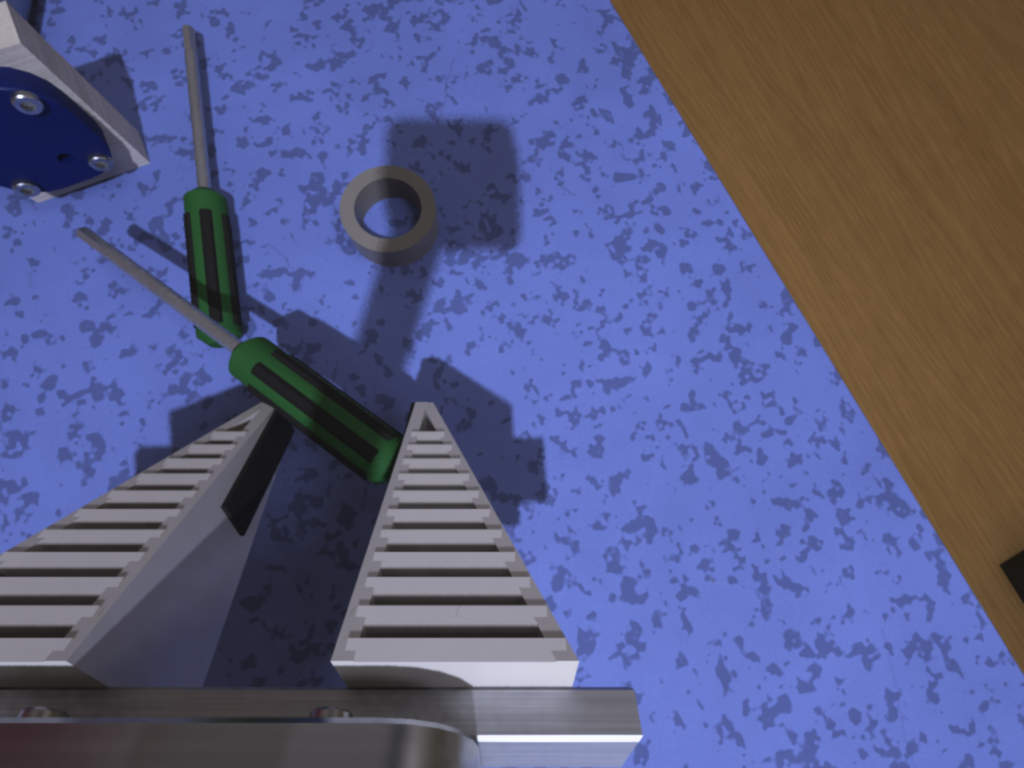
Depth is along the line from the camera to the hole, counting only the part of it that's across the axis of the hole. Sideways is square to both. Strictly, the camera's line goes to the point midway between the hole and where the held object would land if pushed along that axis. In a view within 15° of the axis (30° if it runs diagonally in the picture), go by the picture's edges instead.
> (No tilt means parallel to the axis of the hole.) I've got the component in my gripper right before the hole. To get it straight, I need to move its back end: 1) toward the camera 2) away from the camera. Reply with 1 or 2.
2

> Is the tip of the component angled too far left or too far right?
Too far left

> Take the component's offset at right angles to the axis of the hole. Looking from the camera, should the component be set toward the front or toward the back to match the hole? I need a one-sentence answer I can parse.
It should be set toward the back.

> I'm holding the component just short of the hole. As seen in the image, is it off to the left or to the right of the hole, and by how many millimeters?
To the left, 1.8 mm

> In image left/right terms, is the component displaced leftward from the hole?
Yes
